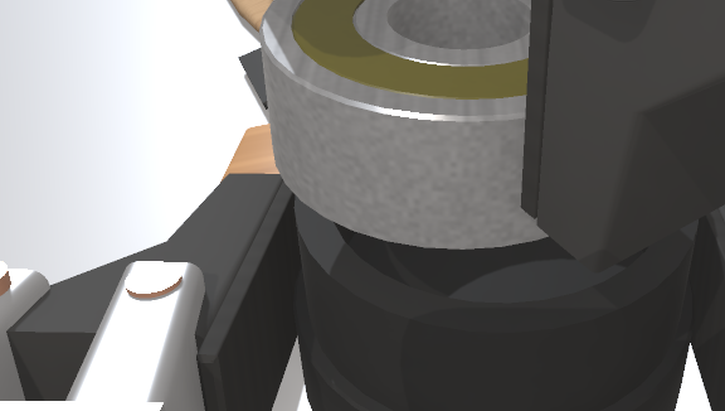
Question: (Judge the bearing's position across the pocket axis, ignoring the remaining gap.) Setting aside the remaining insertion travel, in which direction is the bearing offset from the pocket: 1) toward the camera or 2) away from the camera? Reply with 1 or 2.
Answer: 1

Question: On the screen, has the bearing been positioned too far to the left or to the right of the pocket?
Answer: It has been positioned too far to the left.

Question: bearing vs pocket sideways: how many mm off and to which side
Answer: 4.0 mm, left

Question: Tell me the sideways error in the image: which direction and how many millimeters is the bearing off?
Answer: Left, 4.0 mm
